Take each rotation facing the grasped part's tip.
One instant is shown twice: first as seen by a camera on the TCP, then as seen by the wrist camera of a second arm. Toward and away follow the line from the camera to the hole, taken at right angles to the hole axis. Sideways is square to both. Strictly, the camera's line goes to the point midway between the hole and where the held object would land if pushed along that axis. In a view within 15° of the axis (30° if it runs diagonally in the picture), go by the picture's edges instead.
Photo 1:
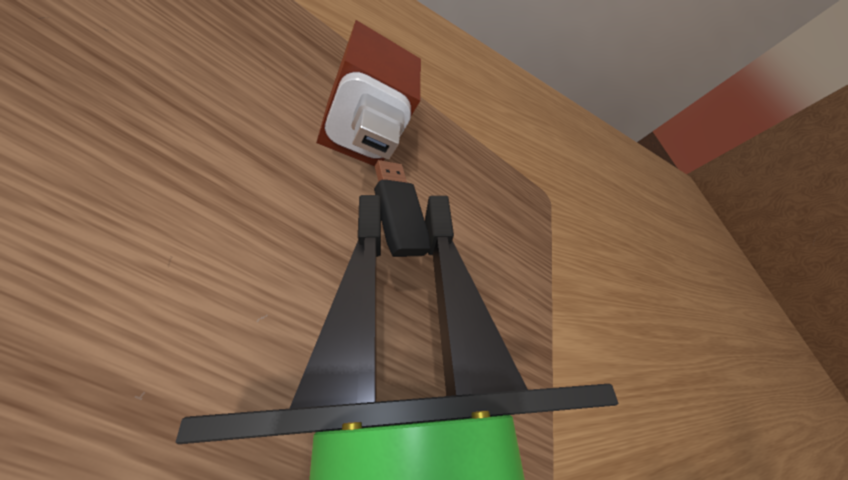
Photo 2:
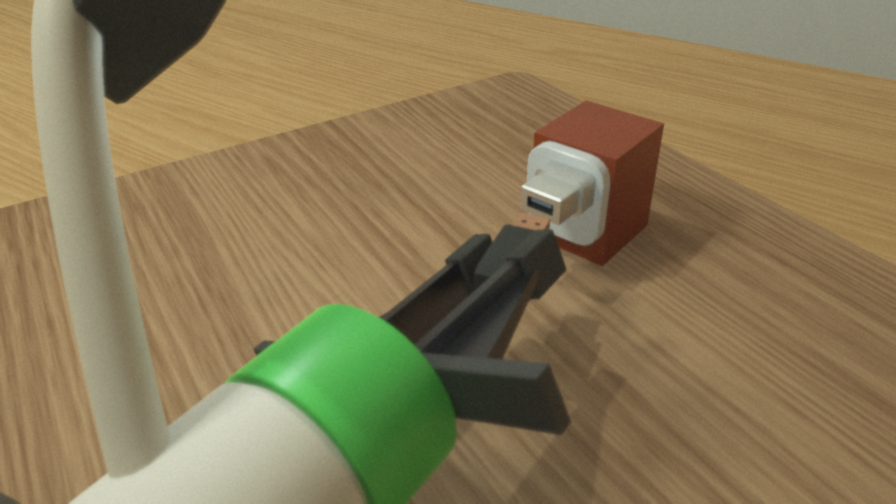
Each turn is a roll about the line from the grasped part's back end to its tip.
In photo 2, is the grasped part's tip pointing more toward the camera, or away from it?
Away

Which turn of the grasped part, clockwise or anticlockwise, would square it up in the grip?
Clockwise
